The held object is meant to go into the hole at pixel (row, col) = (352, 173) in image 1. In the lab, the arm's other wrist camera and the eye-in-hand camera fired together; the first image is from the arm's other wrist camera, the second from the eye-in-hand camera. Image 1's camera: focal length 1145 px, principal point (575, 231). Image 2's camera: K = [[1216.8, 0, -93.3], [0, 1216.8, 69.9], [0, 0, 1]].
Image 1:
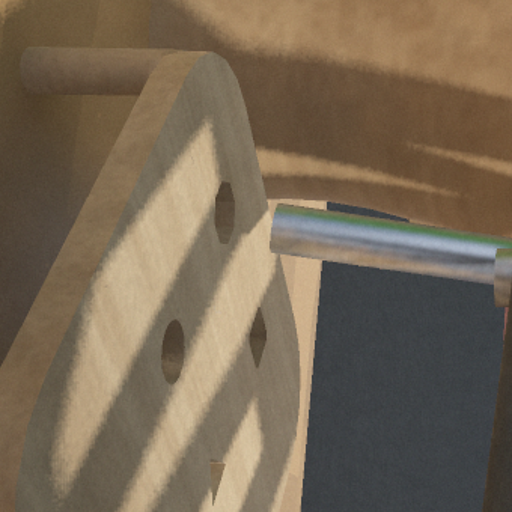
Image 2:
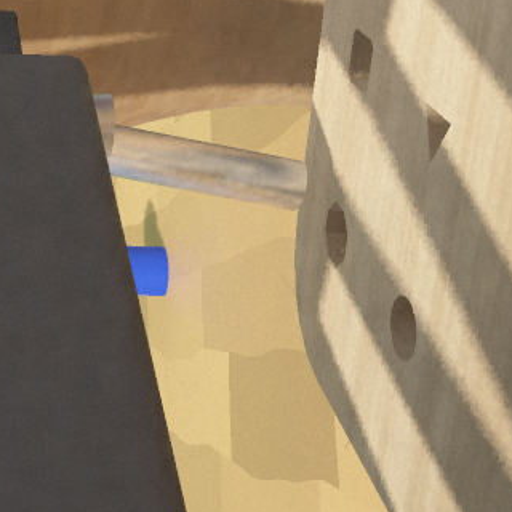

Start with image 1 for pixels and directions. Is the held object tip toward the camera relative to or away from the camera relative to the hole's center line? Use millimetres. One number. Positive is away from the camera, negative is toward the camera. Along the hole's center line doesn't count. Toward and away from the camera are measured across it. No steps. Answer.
19

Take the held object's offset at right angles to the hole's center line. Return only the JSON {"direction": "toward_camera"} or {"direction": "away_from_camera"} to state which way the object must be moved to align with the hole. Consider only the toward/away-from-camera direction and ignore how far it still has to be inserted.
{"direction": "toward_camera"}

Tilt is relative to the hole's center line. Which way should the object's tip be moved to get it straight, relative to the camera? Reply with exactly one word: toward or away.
away
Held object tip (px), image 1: (275, 227)
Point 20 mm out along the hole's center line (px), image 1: (381, 356)
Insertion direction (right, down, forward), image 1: [-1.00, -0.02, 0.01]
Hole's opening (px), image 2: (403, 328)
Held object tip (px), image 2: (296, 185)
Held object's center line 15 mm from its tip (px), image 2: (165, 160)
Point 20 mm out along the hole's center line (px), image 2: (191, 323)
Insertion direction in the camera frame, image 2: [1.00, 0.02, -0.01]
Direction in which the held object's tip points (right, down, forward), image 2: [0.98, 0.19, 0.04]
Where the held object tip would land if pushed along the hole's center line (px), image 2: (333, 186)
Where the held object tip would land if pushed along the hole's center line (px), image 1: (238, 227)
